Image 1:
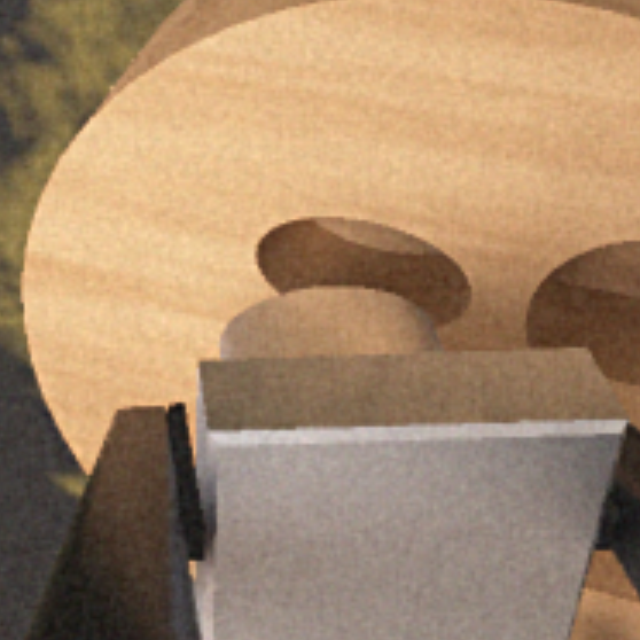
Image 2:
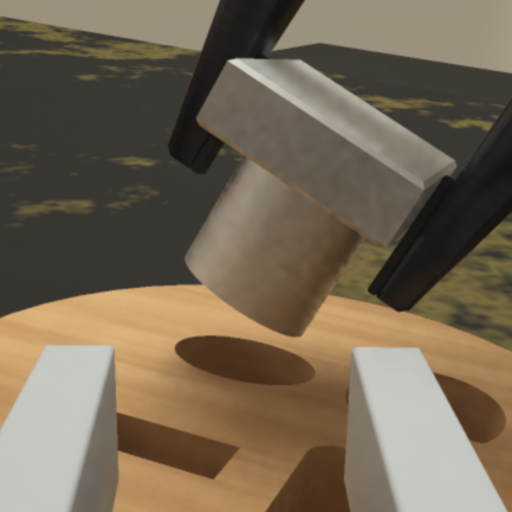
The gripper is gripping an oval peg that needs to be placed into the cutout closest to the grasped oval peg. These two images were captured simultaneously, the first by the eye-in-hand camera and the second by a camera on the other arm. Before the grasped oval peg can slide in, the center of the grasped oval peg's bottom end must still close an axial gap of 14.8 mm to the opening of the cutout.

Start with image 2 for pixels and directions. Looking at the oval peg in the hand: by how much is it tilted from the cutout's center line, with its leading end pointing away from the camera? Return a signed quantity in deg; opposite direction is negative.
+2

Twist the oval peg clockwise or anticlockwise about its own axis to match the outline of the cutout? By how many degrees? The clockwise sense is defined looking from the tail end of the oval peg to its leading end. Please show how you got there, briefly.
Across its leading end, its midline runs from (188, 255) to (301, 335)
Matched to the cutout, that would run from (188, 255) to (300, 335)
So it's rolled about 0°
Answer: 0°

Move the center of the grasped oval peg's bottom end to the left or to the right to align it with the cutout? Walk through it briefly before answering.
Leading end at (243, 294), cutout at (244, 359)
Gap along the axis ≈ 14.8 mm
Pushed straight in, it lands at (238, 358)
Its miss has a component of 6.0 px to the left
Scale that way ≈ 4.67 px/mm
Offset = 6.0 / 4.67 = 1.3 mm
Answer: right

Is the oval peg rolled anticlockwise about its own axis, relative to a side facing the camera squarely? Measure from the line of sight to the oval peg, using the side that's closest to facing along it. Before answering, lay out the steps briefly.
Across its leading end, its midline runs from (188, 255) to (301, 335)
Square to the camera, that would run from (184, 258) to (303, 331)
So it's rolled about 10° clockwise
Answer: no

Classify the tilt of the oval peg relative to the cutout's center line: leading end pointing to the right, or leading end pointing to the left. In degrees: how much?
24° left

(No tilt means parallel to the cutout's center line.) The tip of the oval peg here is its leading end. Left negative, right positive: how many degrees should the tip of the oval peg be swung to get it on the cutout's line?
24°
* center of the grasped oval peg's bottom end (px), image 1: (326, 341)
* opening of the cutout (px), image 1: (360, 275)
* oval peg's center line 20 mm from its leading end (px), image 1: (354, 435)
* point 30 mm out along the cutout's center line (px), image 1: (306, 415)
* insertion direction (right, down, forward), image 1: [0.40, -0.60, 0.69]
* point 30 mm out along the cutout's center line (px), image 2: (256, 226)
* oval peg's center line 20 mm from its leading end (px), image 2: (292, 216)
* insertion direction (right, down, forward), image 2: [-0.09, 0.93, 0.35]
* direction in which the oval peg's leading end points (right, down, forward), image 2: [-0.49, 0.80, 0.34]
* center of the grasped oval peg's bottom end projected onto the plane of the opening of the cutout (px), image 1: (351, 276)

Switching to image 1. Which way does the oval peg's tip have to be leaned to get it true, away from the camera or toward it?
Toward
